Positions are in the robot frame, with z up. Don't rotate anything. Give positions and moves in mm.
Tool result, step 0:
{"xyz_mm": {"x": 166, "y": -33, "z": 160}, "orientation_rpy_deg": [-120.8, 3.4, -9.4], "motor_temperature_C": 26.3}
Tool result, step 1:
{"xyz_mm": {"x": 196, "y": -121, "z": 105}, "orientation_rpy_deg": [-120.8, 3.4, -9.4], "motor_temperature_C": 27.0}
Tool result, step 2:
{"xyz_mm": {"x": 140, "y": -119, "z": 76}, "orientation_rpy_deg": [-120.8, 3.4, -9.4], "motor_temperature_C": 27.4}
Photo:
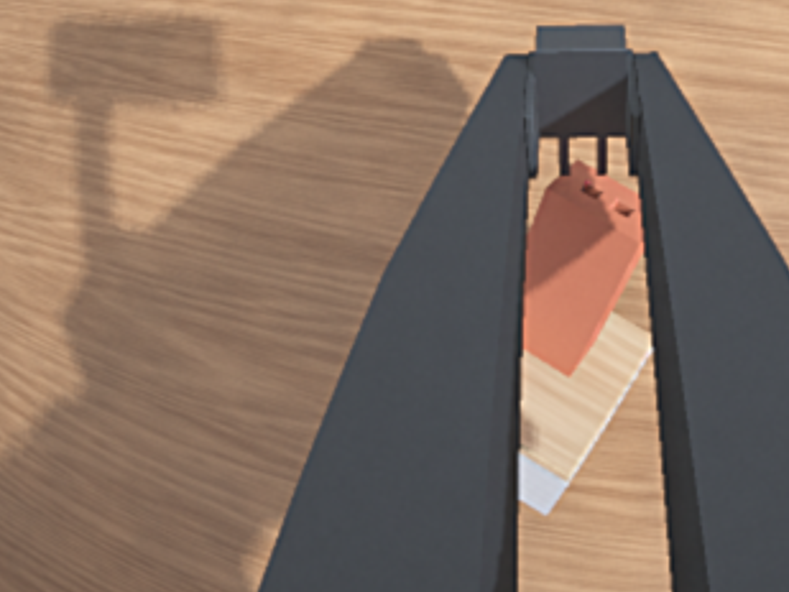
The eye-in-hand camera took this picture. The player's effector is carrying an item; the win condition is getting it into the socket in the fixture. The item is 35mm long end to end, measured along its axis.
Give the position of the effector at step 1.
{"x": 196, "y": -121, "z": 105}
